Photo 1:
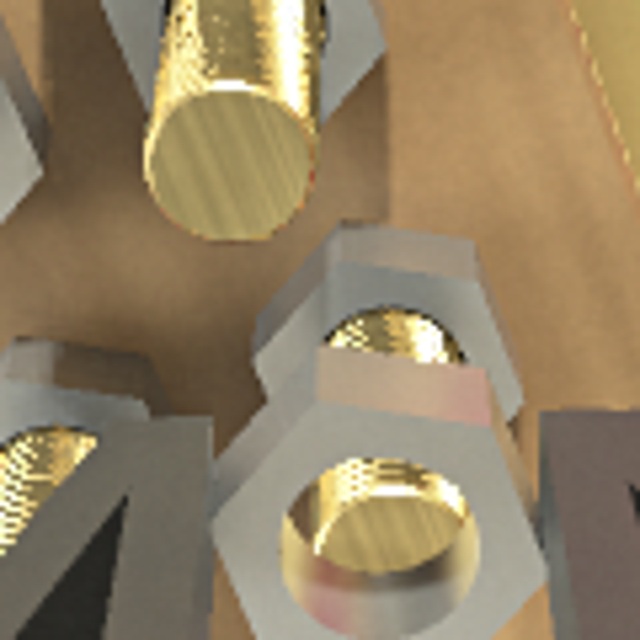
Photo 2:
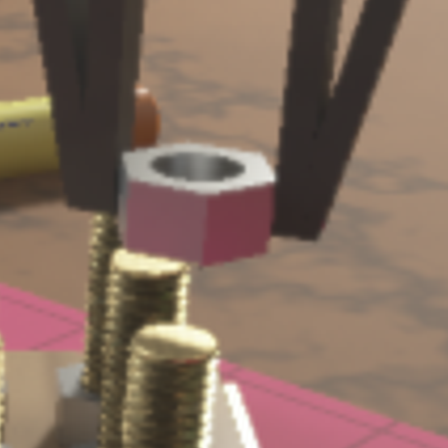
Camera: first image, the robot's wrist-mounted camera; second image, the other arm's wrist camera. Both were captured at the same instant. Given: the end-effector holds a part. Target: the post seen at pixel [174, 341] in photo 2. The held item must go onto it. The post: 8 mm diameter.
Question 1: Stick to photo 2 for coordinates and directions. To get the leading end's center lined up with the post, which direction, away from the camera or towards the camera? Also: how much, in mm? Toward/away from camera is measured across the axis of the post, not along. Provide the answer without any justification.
Towards, 7 mm
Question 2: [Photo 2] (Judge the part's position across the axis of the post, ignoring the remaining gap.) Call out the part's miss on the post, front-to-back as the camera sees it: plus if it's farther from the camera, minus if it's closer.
+7 mm
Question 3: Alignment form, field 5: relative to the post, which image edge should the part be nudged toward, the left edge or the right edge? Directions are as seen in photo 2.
Left edge
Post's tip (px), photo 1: (395, 562)
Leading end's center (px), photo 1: (378, 485)
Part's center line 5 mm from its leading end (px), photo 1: (379, 532)
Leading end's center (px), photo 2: (190, 240)
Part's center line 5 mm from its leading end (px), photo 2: (195, 186)
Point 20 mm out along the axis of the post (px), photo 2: (194, 118)
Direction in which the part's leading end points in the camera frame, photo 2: [-0.01, 0.86, 0.51]
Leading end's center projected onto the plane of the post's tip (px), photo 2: (184, 312)
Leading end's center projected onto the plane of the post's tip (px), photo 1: (377, 424)
